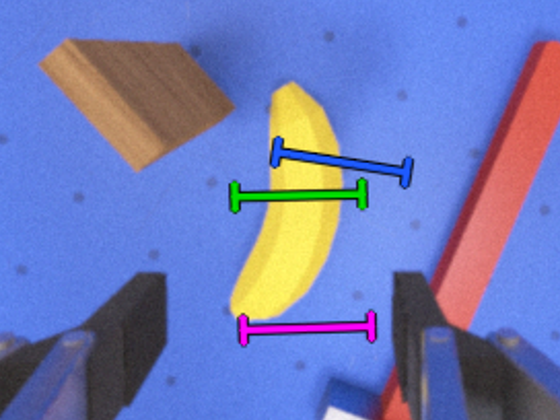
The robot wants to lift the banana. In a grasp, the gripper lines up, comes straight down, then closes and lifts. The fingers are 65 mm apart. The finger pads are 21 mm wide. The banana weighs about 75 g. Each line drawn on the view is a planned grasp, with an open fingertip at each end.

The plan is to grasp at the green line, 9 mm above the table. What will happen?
It's held firmly, and lifts cleanly.
